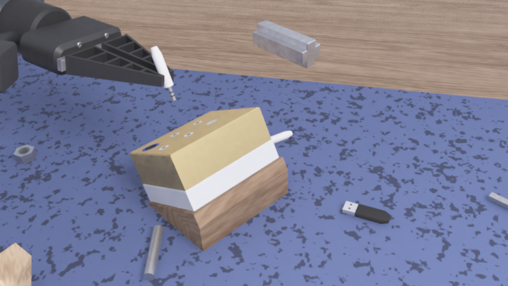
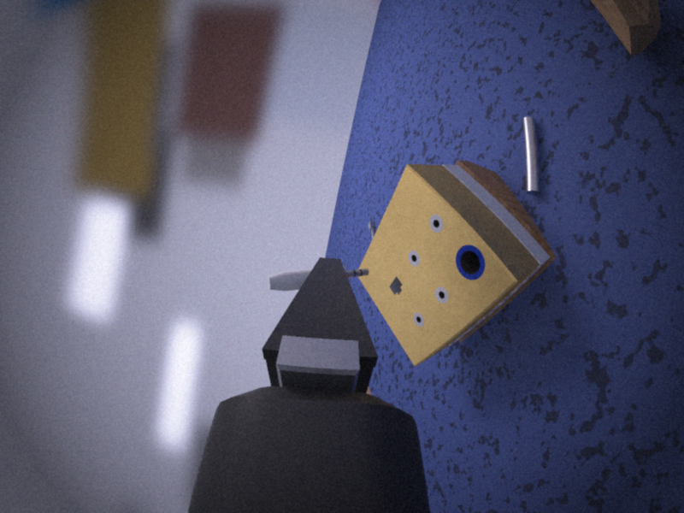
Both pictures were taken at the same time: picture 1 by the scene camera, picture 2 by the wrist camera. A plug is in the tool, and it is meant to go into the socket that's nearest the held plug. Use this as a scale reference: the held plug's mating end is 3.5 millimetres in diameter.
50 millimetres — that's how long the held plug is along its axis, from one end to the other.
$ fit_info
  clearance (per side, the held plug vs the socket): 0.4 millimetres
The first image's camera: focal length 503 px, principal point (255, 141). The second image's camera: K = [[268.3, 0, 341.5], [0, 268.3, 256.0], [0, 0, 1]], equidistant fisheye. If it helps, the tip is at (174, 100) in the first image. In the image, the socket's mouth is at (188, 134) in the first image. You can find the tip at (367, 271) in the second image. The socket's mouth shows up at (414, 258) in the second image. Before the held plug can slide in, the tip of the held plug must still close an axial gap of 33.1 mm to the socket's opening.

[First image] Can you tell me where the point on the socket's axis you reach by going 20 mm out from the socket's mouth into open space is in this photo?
(180, 114)

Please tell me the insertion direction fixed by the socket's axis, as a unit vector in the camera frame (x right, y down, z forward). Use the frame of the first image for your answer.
[0.34, 0.90, 0.26]

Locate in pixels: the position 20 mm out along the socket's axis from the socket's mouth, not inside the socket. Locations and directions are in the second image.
(387, 266)

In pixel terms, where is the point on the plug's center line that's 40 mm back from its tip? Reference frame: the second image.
(289, 280)

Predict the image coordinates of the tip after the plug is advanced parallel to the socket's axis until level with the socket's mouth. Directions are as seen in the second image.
(414, 258)

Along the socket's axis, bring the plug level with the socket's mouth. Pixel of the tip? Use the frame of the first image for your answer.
(188, 134)
